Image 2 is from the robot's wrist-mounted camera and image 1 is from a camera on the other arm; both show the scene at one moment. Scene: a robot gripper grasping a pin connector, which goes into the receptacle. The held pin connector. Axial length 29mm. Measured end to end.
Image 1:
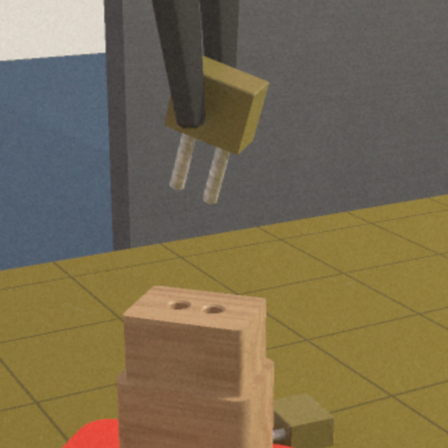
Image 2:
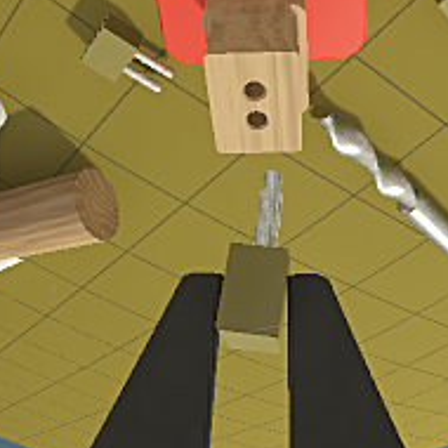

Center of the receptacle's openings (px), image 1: (195, 306)
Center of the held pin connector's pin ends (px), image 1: (193, 193)
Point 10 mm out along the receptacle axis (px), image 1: (195, 264)
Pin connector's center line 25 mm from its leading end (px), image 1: (220, 89)
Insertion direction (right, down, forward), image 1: [0.00, 0.94, 0.34]
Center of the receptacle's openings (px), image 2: (255, 106)
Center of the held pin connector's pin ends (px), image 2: (273, 184)
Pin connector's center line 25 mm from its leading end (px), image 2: (253, 321)
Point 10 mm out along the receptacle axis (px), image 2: (253, 137)
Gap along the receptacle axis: 25 mm
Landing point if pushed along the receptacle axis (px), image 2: (275, 98)
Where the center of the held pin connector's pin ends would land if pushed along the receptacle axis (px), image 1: (194, 299)
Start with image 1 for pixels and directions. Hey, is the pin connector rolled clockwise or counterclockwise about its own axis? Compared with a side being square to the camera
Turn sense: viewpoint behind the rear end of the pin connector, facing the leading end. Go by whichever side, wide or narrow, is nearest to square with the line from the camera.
Clockwise
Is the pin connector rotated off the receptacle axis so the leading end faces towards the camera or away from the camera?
Away
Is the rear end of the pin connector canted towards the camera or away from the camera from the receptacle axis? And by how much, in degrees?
Towards, 13°
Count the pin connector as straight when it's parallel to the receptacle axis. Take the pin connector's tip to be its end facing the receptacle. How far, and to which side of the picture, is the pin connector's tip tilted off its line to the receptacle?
13° to the left
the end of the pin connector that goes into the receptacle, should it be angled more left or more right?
right
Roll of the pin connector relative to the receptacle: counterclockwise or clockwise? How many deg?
Clockwise, 2°
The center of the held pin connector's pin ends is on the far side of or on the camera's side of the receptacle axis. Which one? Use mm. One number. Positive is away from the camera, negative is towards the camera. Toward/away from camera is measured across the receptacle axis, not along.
5
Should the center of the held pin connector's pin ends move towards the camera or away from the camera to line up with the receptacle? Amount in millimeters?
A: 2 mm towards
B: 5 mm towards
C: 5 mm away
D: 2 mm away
B
